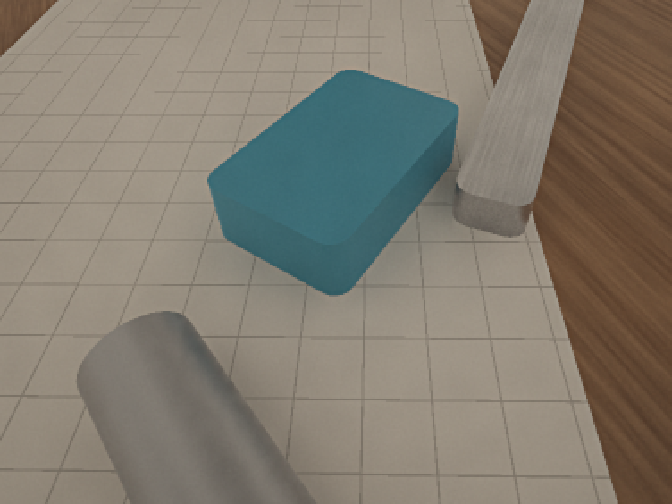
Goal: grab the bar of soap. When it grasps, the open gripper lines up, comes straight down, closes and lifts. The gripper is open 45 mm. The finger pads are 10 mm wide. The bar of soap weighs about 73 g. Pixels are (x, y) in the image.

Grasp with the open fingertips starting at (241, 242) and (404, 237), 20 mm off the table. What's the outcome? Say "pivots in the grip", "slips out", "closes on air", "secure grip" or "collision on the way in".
slips out
